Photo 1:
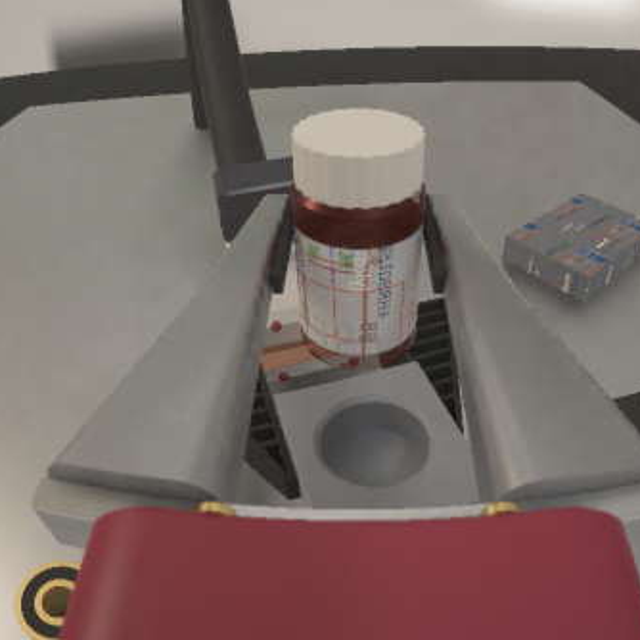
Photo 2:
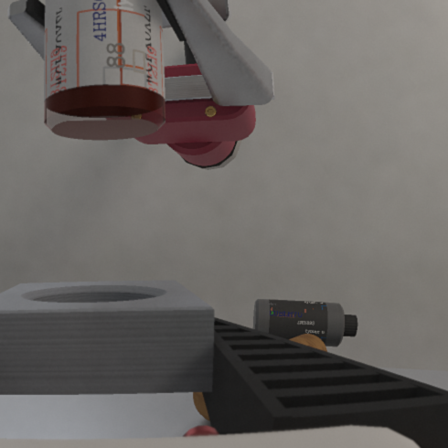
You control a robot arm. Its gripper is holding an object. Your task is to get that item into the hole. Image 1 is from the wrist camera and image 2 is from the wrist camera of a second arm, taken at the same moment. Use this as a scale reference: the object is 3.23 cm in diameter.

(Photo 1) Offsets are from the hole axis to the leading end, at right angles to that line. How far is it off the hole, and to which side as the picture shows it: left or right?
5 mm to the left
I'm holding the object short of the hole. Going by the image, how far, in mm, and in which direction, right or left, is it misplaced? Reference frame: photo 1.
5 mm, left
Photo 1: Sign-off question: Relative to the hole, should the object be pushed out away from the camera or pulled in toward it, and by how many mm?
In toward the camera, 3 mm
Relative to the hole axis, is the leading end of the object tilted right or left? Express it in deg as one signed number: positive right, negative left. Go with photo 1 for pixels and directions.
0.0
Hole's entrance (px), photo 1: [374, 438]
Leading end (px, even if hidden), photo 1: [358, 335]
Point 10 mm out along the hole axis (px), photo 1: [375, 420]
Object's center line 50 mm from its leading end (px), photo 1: [358, 177]
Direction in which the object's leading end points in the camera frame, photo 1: [0.00, 0.90, 0.44]
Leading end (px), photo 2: [104, 129]
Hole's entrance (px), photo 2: [93, 292]
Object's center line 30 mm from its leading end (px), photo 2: [103, 29]
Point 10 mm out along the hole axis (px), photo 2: [92, 256]
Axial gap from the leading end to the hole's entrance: 45 mm
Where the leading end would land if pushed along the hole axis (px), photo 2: [108, 294]
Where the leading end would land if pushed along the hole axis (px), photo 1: [358, 431]
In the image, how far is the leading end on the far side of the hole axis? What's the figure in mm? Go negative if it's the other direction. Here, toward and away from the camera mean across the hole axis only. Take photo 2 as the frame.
-5
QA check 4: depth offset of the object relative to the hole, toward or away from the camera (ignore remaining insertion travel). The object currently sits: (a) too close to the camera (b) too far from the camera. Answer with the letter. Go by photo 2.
a
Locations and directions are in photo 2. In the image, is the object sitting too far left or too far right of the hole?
Right
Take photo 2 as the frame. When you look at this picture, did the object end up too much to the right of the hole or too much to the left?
right
